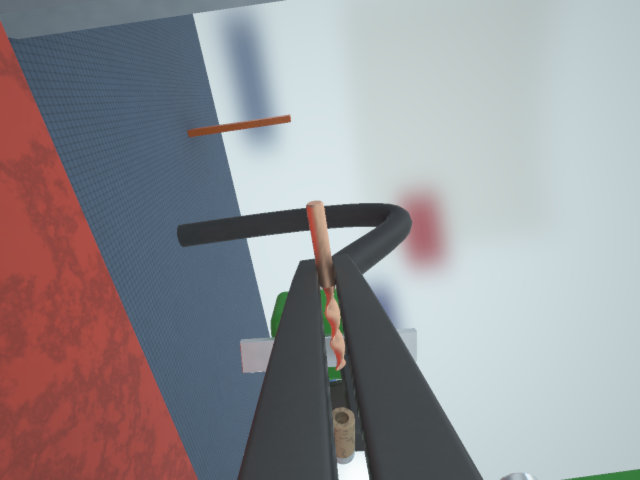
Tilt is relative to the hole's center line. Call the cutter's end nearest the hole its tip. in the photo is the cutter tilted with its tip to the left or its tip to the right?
right
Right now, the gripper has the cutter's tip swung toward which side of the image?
Right
